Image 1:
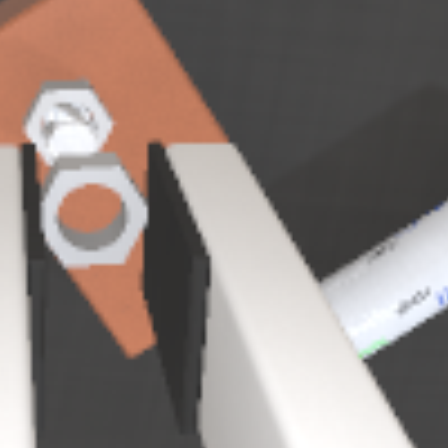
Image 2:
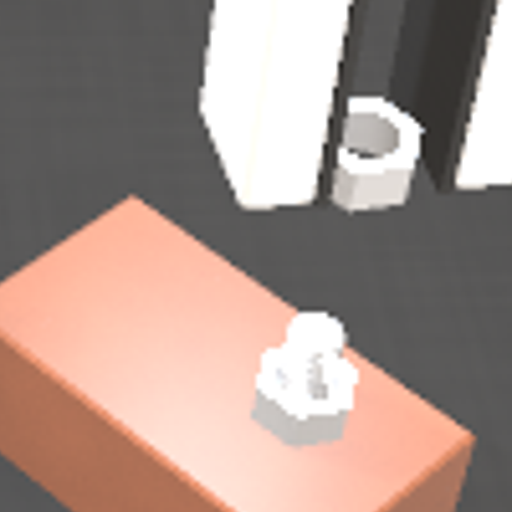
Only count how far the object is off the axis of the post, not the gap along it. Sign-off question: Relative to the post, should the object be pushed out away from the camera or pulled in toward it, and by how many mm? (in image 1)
Out away from the camera, 2.0 mm
